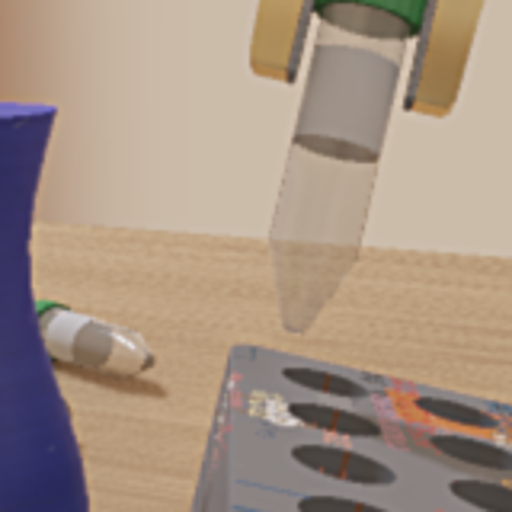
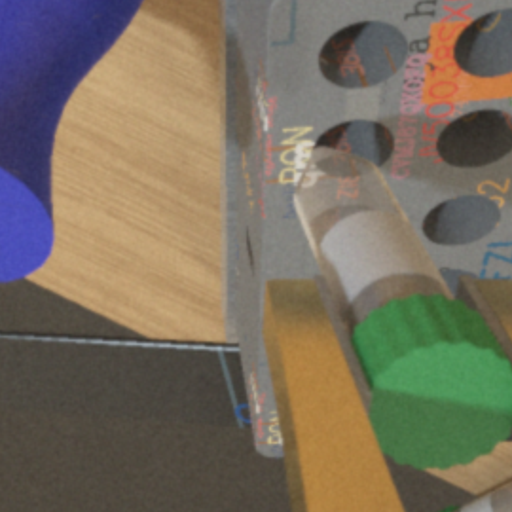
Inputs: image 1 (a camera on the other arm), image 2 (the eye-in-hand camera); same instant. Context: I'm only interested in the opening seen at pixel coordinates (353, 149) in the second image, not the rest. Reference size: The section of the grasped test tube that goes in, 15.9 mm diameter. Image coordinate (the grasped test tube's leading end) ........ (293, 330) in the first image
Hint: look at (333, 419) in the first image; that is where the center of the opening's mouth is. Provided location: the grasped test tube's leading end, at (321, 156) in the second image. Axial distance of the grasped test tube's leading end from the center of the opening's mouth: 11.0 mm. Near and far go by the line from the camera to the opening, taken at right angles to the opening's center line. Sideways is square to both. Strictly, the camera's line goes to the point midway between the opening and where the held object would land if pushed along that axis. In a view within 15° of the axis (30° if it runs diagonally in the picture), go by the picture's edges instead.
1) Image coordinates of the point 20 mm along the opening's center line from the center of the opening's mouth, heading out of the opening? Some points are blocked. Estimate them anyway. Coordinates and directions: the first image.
(363, 305)
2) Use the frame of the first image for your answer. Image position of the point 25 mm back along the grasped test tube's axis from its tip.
(326, 191)
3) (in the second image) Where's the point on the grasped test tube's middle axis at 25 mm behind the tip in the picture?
(356, 228)
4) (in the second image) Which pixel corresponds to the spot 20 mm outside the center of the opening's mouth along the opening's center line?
(378, 227)
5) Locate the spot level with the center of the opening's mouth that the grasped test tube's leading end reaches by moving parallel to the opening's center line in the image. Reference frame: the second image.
(309, 115)
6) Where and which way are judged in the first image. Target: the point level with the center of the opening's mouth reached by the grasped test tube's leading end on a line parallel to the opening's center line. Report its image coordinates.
(278, 391)
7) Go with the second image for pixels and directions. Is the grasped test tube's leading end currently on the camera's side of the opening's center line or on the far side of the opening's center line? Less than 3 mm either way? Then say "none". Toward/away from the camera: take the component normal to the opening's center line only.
Camera's side
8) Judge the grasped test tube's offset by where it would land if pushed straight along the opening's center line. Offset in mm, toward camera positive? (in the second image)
12.7 mm
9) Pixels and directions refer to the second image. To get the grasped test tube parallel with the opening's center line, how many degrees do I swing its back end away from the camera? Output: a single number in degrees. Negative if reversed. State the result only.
18
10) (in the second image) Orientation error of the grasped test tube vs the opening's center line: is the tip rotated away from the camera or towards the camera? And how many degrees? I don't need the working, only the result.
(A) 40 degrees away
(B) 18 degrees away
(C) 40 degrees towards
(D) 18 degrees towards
B
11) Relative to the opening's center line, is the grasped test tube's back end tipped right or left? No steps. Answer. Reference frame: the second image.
Right
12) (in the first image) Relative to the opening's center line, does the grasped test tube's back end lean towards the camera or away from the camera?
Away
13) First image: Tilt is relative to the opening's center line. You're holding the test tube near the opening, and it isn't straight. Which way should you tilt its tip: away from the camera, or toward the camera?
away
